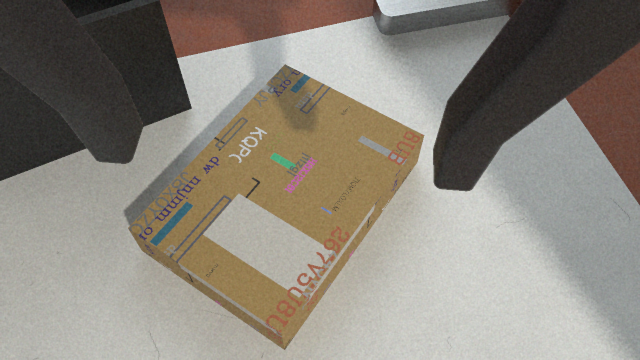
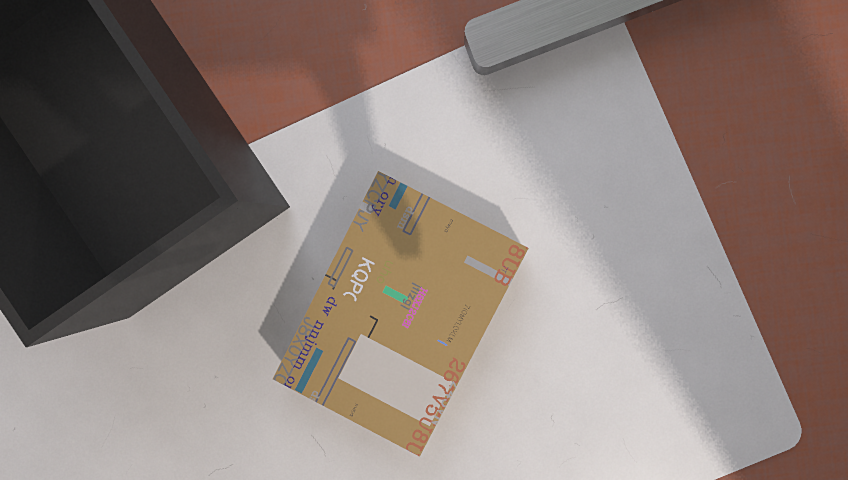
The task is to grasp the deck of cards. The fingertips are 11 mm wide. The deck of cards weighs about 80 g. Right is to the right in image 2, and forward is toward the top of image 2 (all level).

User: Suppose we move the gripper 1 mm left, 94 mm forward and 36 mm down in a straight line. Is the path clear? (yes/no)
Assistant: yes
